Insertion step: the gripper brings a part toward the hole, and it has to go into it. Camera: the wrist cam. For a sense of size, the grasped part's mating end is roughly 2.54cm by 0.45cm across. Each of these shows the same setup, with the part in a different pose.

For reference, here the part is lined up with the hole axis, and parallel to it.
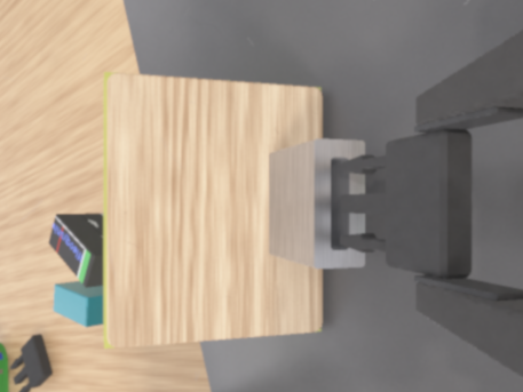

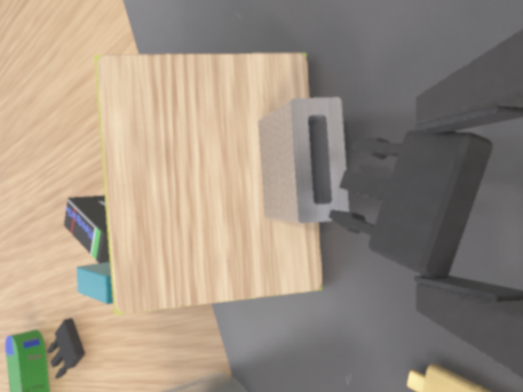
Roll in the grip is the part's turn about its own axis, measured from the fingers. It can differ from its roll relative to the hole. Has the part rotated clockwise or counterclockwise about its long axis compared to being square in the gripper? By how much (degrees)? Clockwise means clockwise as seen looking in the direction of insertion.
16° clockwise
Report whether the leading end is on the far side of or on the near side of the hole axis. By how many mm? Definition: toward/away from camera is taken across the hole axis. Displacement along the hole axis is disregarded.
3 mm to the far side

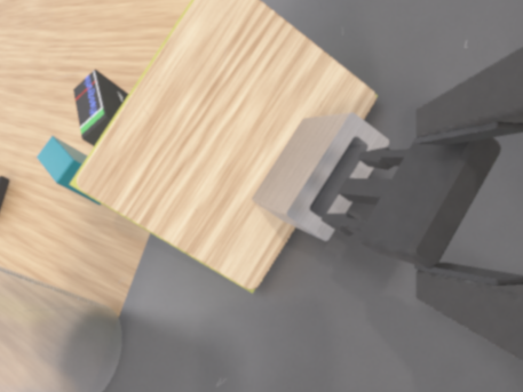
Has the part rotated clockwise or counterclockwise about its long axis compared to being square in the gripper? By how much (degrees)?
32° clockwise
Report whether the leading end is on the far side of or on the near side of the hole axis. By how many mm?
2 mm to the near side

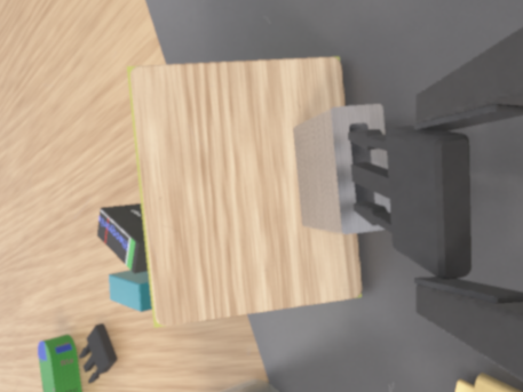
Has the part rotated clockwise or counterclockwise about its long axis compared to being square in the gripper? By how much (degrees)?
10° counterclockwise
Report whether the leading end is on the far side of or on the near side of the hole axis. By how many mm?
4 mm to the near side

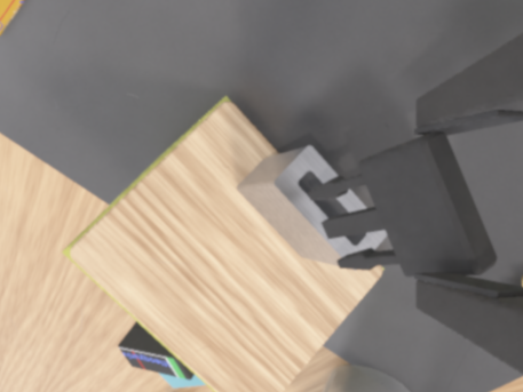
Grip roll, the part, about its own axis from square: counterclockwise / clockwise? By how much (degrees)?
22° counterclockwise
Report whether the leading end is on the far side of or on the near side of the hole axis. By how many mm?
5 mm to the near side

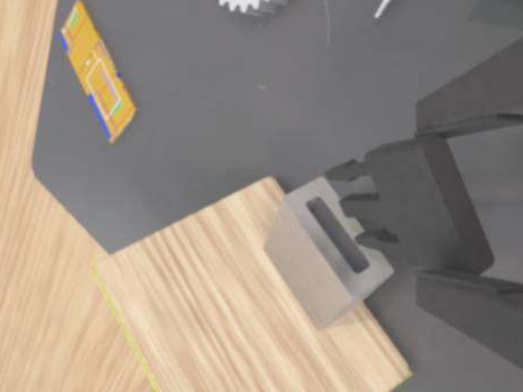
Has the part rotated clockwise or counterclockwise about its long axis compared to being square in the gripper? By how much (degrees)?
26° counterclockwise
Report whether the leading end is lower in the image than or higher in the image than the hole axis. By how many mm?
3 mm higher
